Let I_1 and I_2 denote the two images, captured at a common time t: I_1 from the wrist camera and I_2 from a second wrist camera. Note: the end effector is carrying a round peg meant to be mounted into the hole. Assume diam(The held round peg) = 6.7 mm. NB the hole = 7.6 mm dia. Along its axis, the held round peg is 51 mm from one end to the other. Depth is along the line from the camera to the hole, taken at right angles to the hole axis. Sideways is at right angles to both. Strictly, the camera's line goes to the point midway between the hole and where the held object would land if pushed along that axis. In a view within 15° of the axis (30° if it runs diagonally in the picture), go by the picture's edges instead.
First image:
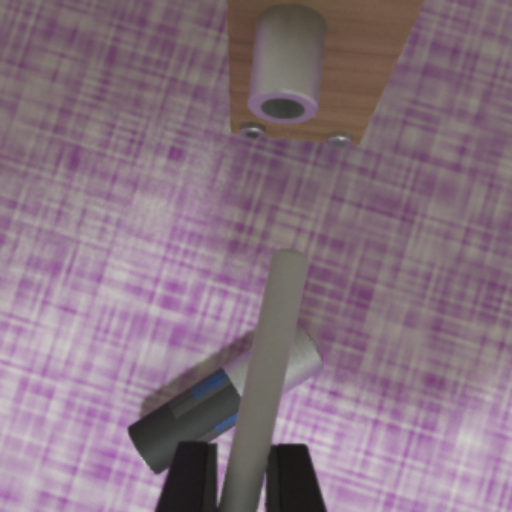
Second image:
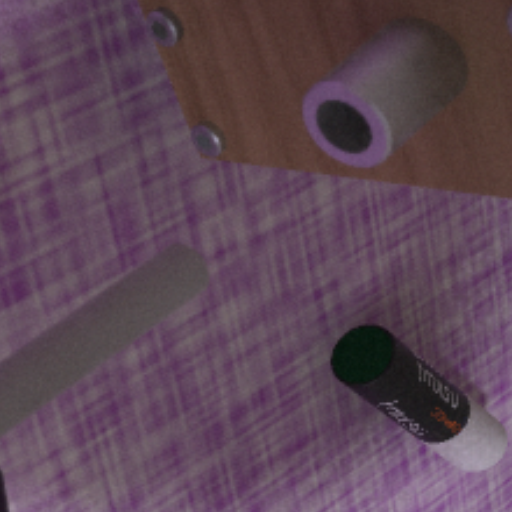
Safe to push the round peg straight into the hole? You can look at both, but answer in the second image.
No. Tilt the round peg's rear end 5 deg down in the image and 3 deg farther from the camera, pivoting on its tip. Shift the round peg 1 mm up in the image and 6 mm closer to the camera. Then guide it straight in.
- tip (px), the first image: (291, 252)
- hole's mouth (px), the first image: (282, 109)
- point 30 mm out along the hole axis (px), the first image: (264, 282)
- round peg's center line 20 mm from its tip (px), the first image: (268, 363)
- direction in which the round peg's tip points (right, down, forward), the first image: [0.21, -0.98, 0.07]
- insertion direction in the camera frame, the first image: [0.11, -0.99, 0.07]
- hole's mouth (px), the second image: (343, 126)
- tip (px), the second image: (193, 263)
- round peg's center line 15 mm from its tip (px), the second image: (99, 329)
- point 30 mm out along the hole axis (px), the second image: (169, 275)
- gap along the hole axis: 23 mm
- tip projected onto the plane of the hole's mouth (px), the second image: (321, 153)
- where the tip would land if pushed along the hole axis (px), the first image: (305, 123)
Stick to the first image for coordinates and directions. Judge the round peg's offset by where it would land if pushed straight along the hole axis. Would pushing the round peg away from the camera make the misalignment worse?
Yes
